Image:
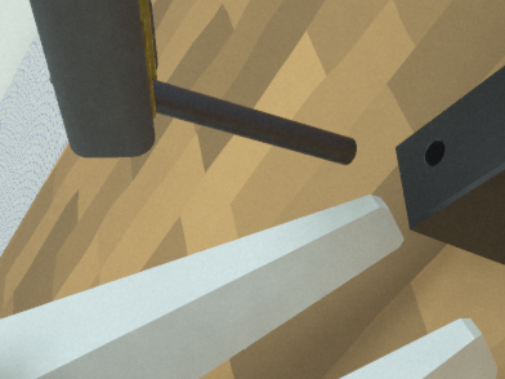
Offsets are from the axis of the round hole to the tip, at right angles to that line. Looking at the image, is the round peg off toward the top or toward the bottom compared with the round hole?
It's off toward the bottom of the image.
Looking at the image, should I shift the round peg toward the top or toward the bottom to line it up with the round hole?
Shift it toward the top of the image.
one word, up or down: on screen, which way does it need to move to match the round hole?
up
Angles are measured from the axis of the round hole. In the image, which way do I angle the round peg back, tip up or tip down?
Tip down
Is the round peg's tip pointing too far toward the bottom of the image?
No
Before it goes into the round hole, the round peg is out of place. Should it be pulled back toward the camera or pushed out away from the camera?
Pushed out
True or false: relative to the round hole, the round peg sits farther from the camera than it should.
False
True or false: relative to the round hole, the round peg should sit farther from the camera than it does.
True
